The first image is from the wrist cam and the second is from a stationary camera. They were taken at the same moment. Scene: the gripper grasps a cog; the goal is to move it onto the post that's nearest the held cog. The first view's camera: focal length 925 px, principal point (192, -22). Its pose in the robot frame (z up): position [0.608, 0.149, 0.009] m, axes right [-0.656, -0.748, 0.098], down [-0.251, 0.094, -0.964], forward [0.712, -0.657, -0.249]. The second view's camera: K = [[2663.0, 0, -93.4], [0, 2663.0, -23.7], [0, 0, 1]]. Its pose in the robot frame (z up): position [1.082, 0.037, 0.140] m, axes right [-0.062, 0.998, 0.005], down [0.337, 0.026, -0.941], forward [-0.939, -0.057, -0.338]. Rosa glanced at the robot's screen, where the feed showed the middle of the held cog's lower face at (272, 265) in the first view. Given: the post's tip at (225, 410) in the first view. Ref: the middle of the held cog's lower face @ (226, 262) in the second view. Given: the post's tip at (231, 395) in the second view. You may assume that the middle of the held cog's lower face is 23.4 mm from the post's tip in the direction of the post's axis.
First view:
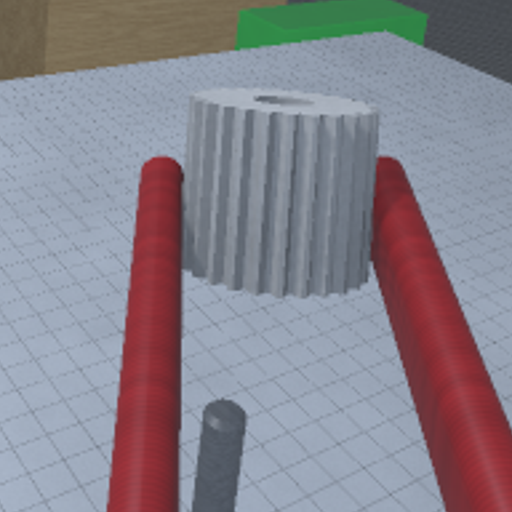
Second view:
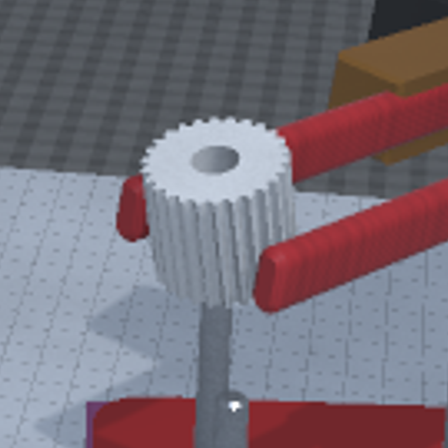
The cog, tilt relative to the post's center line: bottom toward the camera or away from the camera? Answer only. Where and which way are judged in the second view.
away

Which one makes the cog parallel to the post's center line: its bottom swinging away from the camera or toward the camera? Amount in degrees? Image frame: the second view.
toward, 12 degrees

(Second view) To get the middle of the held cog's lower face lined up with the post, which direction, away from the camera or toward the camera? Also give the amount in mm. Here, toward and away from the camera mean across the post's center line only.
toward, 3 mm

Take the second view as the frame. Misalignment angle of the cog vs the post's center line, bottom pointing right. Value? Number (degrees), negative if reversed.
+7

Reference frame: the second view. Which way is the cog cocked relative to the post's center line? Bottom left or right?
right

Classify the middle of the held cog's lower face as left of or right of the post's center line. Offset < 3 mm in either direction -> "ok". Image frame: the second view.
ok

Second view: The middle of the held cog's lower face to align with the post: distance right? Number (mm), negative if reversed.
+2

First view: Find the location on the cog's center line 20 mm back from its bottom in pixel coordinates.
(283, 109)

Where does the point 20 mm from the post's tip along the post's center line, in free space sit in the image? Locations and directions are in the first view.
(242, 280)

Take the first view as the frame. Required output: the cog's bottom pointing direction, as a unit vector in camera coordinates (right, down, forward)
[-0.07, 1.00, 0.00]

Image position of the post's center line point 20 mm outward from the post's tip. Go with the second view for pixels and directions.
(237, 289)

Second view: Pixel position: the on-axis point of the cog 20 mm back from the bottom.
(215, 165)

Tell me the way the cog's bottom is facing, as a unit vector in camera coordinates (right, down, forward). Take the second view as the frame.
[0.15, 0.85, 0.51]

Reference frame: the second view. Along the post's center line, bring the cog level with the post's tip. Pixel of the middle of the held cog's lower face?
(220, 386)

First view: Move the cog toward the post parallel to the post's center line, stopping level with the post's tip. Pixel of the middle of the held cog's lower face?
(251, 419)
